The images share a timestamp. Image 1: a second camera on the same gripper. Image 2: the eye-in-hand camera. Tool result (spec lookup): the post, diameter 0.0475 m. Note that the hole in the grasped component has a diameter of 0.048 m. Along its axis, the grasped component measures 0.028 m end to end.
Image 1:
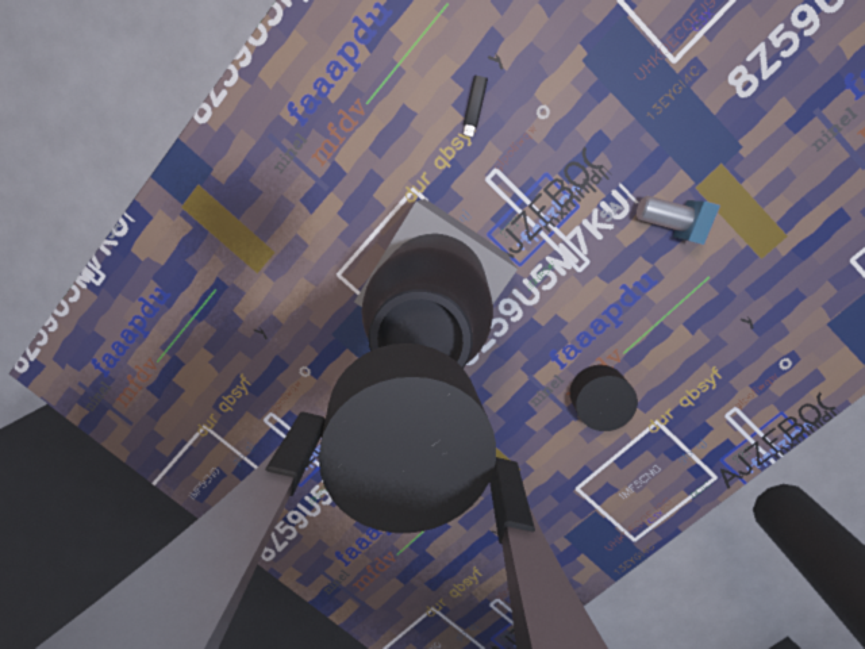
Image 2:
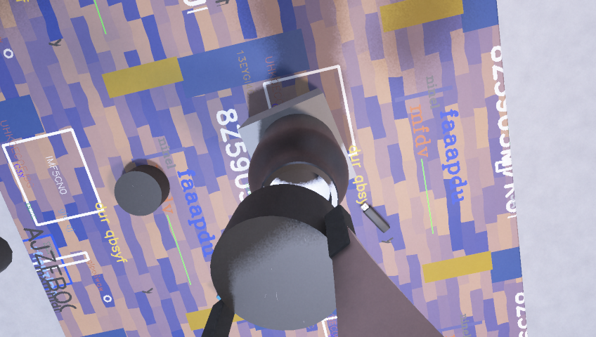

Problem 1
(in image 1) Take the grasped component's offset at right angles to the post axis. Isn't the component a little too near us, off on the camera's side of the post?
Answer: No
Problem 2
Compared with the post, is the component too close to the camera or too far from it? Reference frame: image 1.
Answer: Too far
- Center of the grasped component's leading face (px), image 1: (404, 413)
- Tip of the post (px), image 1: (420, 341)
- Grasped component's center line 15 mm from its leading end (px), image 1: (406, 436)
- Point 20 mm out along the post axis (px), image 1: (416, 355)
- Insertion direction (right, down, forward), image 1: [0.05, -0.27, 0.96]
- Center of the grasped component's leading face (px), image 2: (287, 236)
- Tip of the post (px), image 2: (298, 200)
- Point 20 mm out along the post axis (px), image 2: (299, 213)
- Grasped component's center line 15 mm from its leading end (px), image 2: (282, 256)
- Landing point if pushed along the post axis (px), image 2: (289, 193)
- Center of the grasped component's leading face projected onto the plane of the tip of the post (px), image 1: (418, 355)
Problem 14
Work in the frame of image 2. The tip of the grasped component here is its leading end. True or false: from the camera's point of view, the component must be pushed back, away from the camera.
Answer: True
